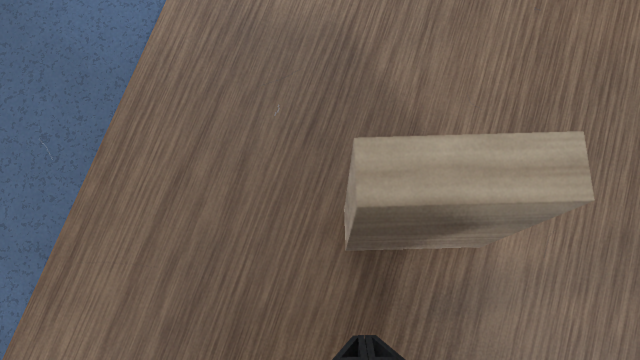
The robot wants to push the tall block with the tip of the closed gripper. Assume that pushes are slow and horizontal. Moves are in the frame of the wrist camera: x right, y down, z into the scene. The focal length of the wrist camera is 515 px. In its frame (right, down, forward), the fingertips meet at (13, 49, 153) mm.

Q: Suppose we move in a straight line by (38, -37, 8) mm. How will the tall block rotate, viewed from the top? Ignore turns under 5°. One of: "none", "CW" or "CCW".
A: CCW

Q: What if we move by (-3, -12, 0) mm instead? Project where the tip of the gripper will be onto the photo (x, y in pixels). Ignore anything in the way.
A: (356, 306)
